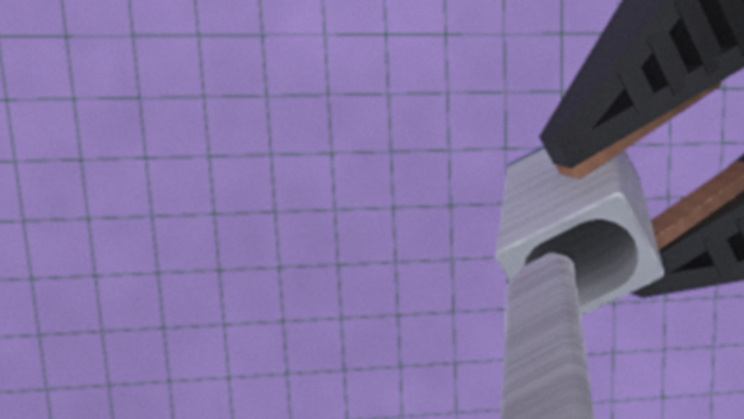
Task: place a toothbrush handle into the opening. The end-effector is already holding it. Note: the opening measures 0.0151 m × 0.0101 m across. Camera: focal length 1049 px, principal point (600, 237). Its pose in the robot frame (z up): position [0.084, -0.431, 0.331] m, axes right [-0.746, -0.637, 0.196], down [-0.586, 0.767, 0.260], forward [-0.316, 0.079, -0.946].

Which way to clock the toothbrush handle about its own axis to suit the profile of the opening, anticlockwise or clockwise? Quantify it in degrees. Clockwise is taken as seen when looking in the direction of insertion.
1° clockwise
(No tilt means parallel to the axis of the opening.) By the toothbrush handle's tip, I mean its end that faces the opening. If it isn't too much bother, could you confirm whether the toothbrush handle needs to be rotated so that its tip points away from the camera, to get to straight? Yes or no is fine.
No
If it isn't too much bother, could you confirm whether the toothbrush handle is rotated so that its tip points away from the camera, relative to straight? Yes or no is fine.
Yes
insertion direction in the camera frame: [-0.04, -0.36, 0.93]
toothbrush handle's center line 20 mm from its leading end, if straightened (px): (537, 347)
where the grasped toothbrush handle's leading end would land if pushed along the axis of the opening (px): (540, 232)
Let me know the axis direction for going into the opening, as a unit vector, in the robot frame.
[-0.05, -0.18, -0.98]
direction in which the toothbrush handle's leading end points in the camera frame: [-0.07, -0.31, 0.95]
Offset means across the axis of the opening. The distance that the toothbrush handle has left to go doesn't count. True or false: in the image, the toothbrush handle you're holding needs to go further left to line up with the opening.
False
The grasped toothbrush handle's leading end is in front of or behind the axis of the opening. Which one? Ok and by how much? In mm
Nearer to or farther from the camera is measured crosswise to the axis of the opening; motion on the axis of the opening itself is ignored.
4.6 mm in front
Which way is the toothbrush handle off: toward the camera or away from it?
Toward the camera, 4.6 mm.
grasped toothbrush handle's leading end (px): (539, 267)
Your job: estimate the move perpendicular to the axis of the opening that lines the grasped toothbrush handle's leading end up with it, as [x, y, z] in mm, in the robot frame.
[-6.7, 0.3, 0.3]
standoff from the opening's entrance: 11.1 mm
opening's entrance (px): (580, 265)
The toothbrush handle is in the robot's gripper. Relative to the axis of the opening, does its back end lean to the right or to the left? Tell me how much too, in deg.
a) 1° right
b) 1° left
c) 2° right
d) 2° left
c
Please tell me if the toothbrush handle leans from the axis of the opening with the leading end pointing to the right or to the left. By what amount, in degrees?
2° left
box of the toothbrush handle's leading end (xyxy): [520, 253, 559, 280]
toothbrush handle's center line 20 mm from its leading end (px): (542, 338)
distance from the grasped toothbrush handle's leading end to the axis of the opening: 6.7 mm
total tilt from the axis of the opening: 3°
